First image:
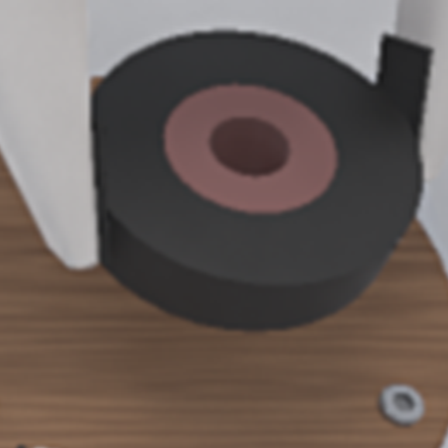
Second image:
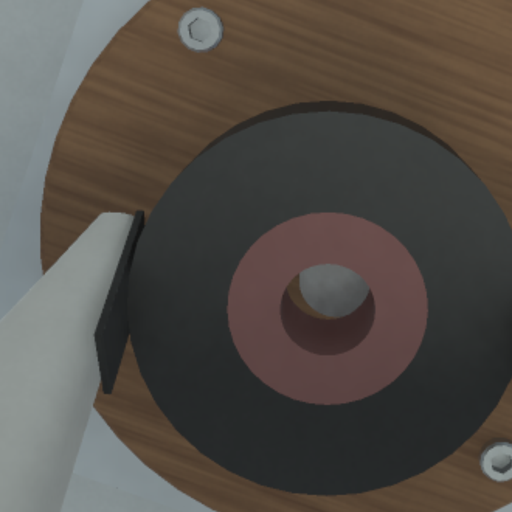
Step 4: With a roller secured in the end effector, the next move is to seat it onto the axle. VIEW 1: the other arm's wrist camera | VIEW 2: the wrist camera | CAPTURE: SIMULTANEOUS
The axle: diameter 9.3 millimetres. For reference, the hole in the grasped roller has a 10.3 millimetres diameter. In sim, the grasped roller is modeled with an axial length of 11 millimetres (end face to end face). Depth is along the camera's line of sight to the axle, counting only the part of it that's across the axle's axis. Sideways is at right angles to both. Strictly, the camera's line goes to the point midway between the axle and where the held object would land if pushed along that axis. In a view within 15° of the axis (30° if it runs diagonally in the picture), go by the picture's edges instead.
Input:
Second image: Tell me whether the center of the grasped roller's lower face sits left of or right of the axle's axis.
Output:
Left
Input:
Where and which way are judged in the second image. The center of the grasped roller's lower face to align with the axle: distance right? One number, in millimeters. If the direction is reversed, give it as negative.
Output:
+1.1
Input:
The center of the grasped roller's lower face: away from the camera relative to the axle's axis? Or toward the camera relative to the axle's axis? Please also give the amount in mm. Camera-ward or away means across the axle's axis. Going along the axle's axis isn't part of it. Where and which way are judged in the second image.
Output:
Toward, 0.8 mm
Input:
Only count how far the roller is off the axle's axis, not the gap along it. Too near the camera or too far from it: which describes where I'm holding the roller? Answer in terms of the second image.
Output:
Too near the camera.
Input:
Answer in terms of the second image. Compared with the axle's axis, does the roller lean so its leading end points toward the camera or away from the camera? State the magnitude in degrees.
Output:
Toward, 1 degree
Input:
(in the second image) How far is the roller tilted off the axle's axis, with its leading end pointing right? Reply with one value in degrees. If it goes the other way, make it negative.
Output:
-1
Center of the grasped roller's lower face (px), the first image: [227, 202]
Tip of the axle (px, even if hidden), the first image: [213, 209]
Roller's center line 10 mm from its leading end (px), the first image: [247, 152]
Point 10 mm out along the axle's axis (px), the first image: [234, 161]
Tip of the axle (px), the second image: [337, 280]
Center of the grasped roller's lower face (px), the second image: [328, 278]
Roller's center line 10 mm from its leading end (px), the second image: [327, 306]
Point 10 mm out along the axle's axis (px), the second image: [336, 305]
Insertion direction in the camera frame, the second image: [0.01, -0.13, 0.99]
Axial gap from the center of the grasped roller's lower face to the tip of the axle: 2.0 mm
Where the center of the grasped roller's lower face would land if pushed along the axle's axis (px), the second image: [328, 273]
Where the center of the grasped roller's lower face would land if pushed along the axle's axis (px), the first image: [223, 211]
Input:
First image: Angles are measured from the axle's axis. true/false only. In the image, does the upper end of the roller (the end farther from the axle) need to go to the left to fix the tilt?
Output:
false
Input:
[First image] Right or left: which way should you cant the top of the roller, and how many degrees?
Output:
Right, 2 degrees
